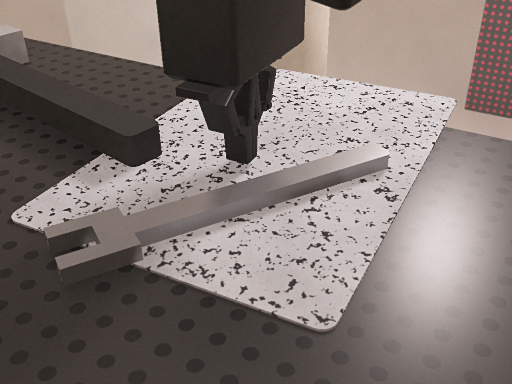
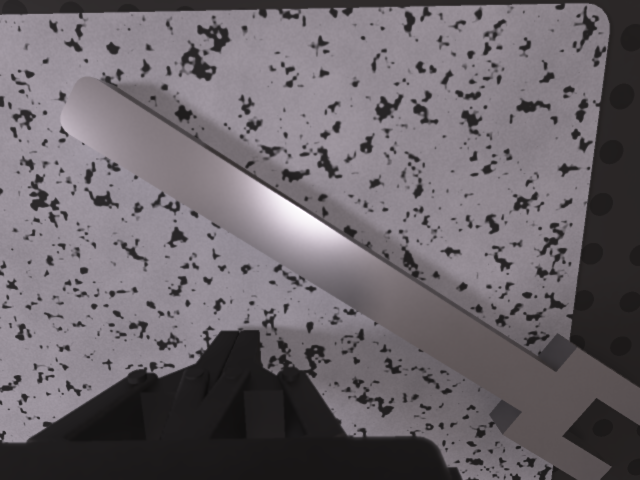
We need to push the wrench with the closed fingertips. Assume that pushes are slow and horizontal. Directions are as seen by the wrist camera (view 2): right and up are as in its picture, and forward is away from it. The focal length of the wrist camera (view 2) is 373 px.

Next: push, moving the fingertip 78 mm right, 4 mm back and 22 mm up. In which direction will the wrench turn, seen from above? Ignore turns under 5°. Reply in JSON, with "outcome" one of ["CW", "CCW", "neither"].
{"outcome": "neither"}
